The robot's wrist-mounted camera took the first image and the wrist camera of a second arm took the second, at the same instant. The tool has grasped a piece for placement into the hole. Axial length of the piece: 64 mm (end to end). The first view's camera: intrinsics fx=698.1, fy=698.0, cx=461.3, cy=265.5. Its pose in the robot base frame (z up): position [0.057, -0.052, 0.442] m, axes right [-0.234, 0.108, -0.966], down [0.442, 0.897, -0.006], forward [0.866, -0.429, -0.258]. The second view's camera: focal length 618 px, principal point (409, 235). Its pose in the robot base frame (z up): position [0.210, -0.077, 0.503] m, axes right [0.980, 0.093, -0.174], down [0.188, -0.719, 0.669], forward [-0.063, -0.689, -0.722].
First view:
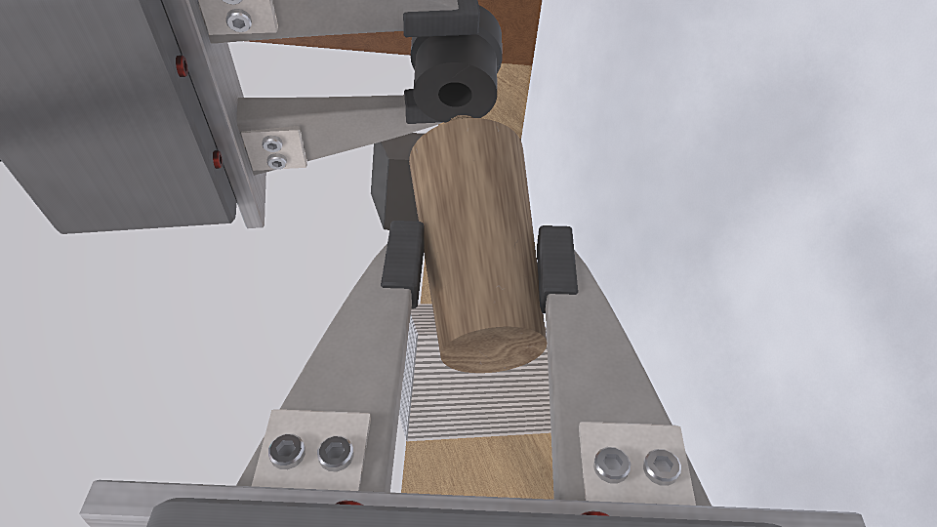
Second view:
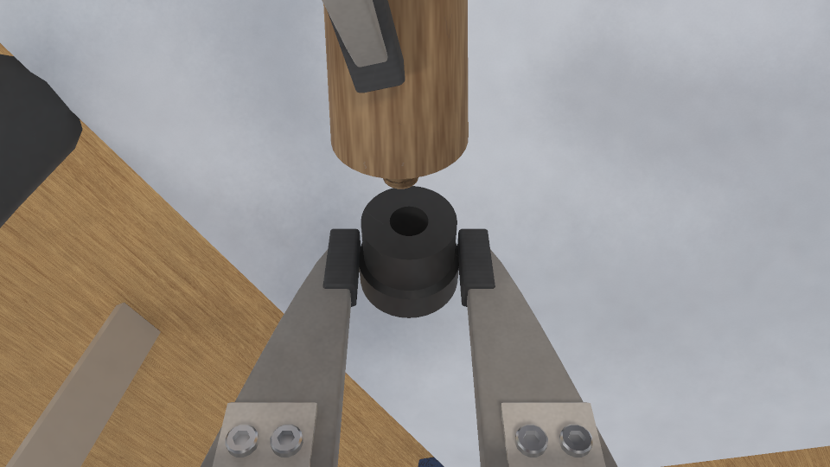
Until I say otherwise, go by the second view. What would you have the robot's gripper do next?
Tilt the piece's tail end 7 degrees to the near side, pivoting on its leading end. Shift the piece 2 mm right and 2 mm to the near side. Then push it straight in.
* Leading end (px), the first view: (461, 124)
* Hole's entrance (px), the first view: (455, 94)
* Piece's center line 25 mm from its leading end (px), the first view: (472, 202)
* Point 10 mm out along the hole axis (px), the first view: (454, 122)
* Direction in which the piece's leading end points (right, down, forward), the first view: [-0.10, -0.85, 0.52]
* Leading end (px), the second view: (400, 178)
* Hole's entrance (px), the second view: (409, 220)
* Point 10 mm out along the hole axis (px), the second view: (409, 191)
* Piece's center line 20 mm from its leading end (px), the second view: (398, 99)
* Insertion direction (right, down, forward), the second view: [0.00, 0.63, 0.78]
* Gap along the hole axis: 12 mm
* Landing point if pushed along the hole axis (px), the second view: (401, 214)
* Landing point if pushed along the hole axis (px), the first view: (462, 90)
